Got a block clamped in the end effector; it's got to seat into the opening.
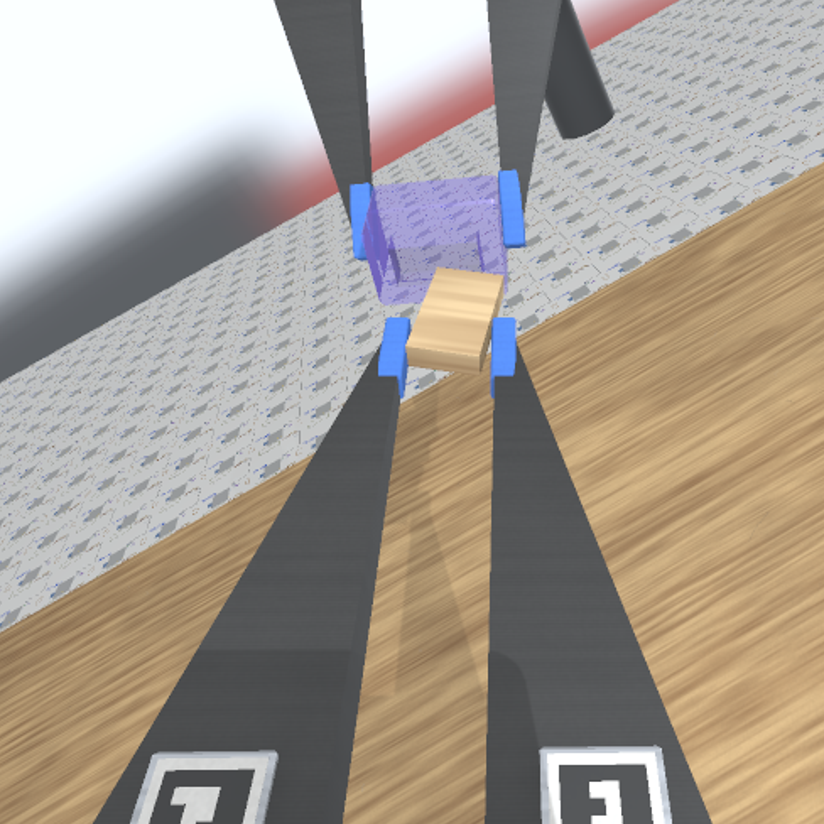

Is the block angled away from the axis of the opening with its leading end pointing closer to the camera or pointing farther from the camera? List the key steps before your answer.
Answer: Leading end at (470, 281)
20 mm back along its center line: (452, 335)
If it were straight, that would be at (467, 332)
The difference has a component of 4.8 px farther from the camera
At about 3.09 px/mm, that's 4.8 / 3.09 = 1.6 mm
Its tail end leans asin(1.6 / 20) = 5° that way, so its leading end points closer to the camera
Final answer: closer

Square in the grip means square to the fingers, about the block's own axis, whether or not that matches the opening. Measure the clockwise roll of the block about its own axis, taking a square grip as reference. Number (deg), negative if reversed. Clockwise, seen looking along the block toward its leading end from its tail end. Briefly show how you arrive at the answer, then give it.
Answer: Across its leading end, its midline runs from (438, 276) to (503, 285)
Square in the fingers, that would run from (438, 276) to (503, 285)
So it's rolled about 0°
Final answer: 0

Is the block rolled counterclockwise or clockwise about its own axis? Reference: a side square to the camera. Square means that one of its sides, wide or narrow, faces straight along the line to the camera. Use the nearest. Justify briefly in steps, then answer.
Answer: Across its leading end, its midline runs from (438, 276) to (503, 285)
Square to the camera, that would run from (438, 269) to (502, 292)
So it's rolled about 16° counterclockwise
Final answer: counterclockwise

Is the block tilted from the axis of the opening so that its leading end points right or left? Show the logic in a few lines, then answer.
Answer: Leading end at (470, 281)
20 mm back along its center line: (452, 335)
If it were straight, that would be at (467, 332)
The difference has a component of 15.2 px left
At about 4.2 px/mm, that's 15.2 / 4.2 = 3.6 mm
Its tail end leans asin(3.6 / 20) = 10° that way, so its leading end points right
Final answer: right

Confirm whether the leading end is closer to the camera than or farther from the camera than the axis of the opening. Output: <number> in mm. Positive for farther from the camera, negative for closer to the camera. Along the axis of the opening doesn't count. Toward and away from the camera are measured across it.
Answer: +0.8

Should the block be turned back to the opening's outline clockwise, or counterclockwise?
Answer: counterclockwise

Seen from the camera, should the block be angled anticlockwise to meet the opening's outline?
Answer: Yes

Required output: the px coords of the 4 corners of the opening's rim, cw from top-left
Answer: (388, 249), (476, 241), (483, 279), (398, 286)

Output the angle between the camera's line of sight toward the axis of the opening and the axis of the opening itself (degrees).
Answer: 37

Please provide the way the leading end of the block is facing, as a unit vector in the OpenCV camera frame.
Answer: [0.17, -0.70, 0.70]

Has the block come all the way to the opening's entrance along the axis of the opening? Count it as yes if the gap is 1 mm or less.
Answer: no

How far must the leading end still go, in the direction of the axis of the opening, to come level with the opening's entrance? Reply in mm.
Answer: 4.4 mm

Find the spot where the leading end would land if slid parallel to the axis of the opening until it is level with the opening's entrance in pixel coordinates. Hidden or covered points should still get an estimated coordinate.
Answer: (471, 270)

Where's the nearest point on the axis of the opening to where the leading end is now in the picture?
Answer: (435, 275)
